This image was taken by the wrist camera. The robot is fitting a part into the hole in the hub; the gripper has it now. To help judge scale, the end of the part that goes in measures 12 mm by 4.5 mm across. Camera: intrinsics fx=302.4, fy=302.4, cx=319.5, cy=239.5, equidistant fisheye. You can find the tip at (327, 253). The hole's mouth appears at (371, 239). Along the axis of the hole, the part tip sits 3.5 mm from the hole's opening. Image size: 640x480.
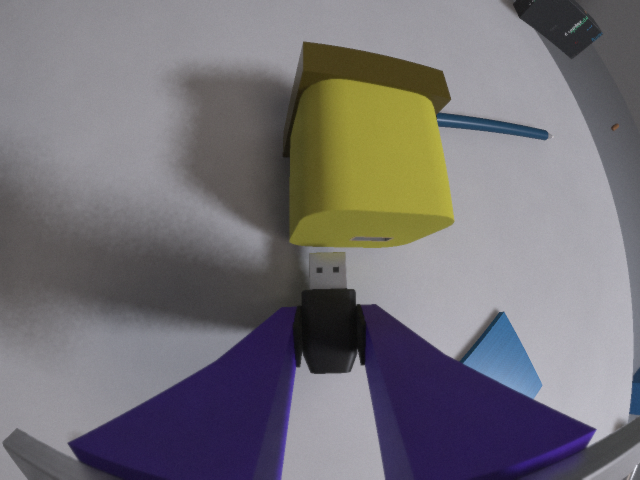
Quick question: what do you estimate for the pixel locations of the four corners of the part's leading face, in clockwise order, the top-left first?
(308, 252), (345, 251), (345, 254), (309, 255)

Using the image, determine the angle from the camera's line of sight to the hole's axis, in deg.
78°

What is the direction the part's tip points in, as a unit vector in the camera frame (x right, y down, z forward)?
[-0.03, -0.98, 0.22]

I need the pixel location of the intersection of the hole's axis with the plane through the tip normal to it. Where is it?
(372, 249)

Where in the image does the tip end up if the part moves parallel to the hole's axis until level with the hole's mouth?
(327, 243)

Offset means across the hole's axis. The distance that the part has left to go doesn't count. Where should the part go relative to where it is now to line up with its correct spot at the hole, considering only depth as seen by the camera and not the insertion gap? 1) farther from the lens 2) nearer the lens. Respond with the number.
2

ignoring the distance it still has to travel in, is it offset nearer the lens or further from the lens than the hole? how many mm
further from the lens, 4 mm

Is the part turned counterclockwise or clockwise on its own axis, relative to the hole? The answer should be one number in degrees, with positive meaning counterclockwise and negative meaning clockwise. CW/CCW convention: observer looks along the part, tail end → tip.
14

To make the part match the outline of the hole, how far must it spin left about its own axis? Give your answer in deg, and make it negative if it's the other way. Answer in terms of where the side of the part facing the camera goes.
-14
